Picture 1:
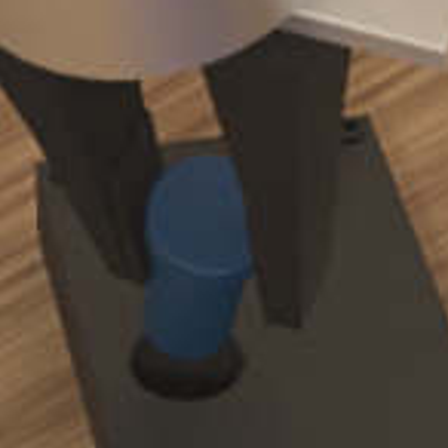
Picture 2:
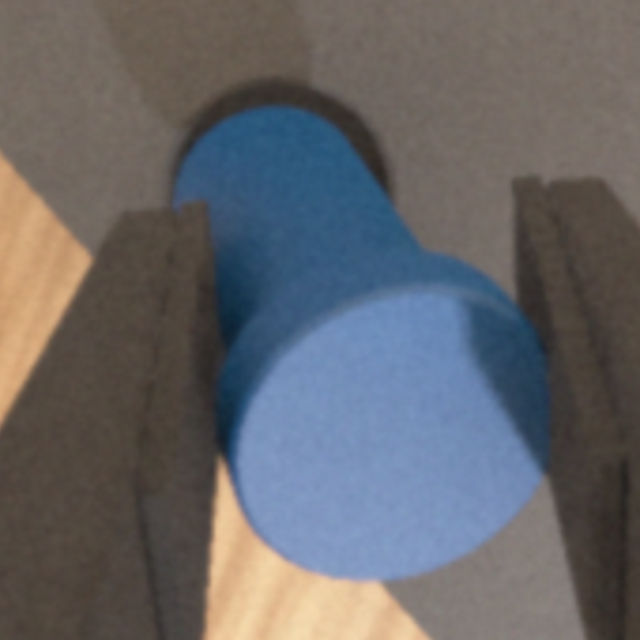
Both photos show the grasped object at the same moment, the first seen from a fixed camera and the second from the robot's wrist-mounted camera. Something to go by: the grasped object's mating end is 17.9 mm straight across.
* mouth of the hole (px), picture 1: (186, 358)
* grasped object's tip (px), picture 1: (187, 315)
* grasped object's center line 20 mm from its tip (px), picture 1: (199, 269)
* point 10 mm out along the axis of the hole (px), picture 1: (186, 321)
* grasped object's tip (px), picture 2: (269, 197)
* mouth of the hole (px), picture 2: (278, 194)
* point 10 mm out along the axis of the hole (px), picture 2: (274, 210)
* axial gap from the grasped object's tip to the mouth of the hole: 10.2 mm
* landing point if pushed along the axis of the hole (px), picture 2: (273, 182)
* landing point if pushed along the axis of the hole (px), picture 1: (187, 354)
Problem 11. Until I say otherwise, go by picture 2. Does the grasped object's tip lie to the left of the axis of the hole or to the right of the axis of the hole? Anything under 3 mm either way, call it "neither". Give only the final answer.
neither
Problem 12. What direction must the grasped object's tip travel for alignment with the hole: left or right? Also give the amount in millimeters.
0.5 mm right
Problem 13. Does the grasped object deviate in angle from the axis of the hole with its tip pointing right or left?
left
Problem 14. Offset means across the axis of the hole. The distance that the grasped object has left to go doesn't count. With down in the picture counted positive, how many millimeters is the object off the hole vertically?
-1.2 mm
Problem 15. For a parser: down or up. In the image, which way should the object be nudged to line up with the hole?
down
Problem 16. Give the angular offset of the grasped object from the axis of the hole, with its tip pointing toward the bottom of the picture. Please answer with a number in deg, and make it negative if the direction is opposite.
-16
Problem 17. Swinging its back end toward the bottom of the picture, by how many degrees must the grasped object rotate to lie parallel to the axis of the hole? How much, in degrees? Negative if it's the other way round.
-16
